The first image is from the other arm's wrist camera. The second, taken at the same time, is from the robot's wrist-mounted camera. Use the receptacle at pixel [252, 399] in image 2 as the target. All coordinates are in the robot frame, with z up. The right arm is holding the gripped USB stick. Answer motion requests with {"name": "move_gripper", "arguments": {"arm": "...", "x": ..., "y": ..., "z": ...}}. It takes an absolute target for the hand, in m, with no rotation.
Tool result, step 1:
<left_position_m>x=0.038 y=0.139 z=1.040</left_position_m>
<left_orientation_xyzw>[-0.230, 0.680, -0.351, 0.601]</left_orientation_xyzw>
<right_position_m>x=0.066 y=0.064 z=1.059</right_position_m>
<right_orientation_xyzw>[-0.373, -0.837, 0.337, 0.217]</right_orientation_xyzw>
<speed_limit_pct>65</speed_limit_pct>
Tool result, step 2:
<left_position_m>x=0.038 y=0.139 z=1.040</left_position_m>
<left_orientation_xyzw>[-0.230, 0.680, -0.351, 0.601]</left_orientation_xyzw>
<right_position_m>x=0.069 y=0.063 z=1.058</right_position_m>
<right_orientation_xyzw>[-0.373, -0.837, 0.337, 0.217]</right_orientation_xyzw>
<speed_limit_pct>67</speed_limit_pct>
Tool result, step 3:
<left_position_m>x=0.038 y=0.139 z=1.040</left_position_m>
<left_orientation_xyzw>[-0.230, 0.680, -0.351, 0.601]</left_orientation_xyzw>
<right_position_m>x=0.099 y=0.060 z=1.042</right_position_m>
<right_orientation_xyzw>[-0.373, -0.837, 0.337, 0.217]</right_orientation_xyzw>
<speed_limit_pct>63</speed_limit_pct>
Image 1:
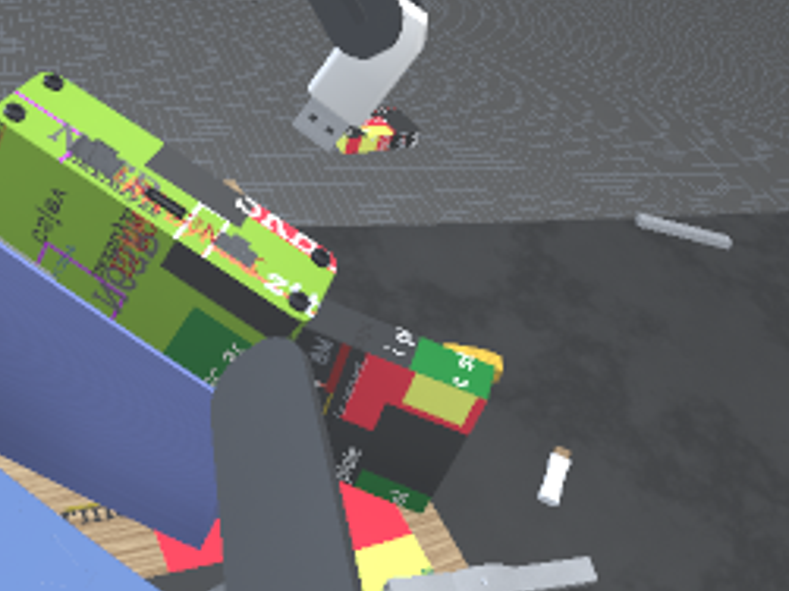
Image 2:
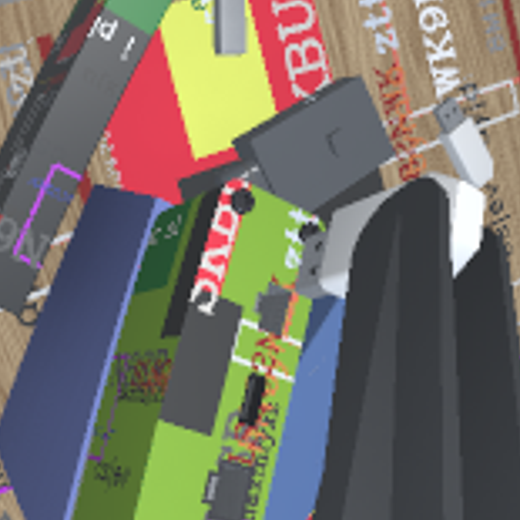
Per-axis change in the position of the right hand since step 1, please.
x=0.033 y=-0.004 z=-0.017
